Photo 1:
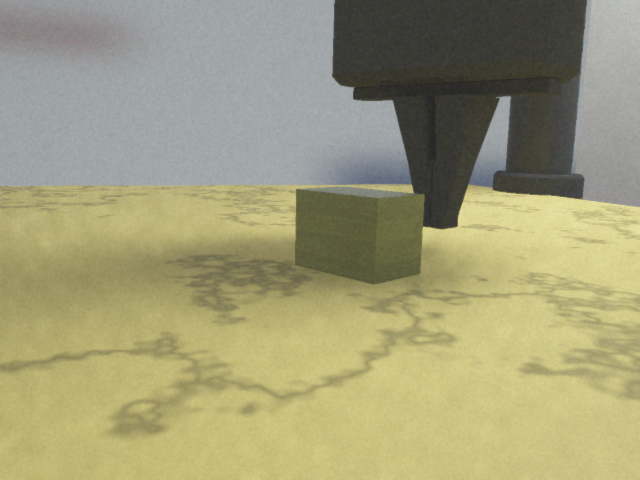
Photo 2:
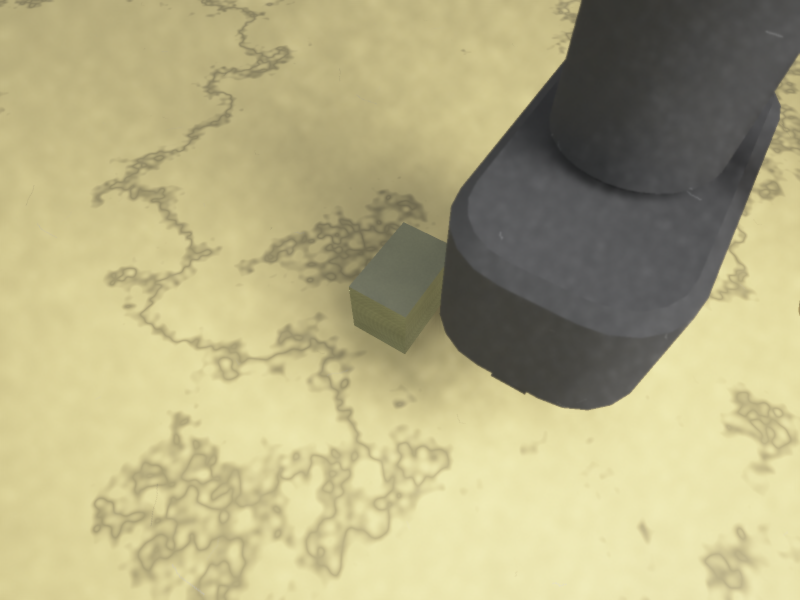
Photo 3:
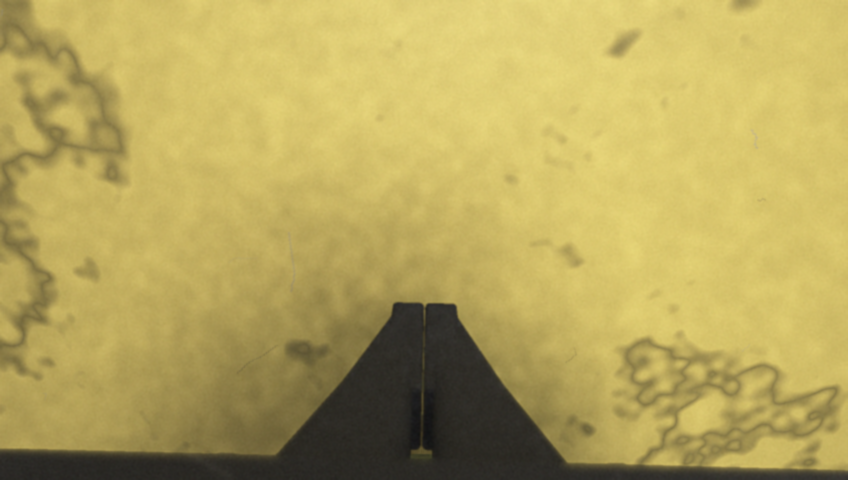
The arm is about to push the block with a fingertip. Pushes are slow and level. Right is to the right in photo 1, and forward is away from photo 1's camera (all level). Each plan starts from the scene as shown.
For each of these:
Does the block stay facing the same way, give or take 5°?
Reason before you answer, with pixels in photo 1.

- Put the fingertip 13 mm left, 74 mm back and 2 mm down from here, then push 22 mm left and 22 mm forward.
Center of mass: [357, 230]
Path: [441, 262] to [369, 248]
The line of the push goes through the center of mass.
That leaves almost no lever to turn it.
Answer: Yes.

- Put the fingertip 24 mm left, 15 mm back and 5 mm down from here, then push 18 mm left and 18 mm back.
Center of mass: [357, 230]
Path: [387, 240] to [347, 246]
Looking along the push, its line passes 12 mm right of the center of mass.
Pushing on the right turns it counterclockwise.
Answer: No.

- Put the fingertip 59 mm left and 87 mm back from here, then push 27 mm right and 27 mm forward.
Center of mass: [357, 230]
Path: [304, 260] to [382, 247]
Looking along the push, its line passes 14 mm right of the center of mass.
Pushing on the right turns it counterclockwise.
Answer: No.
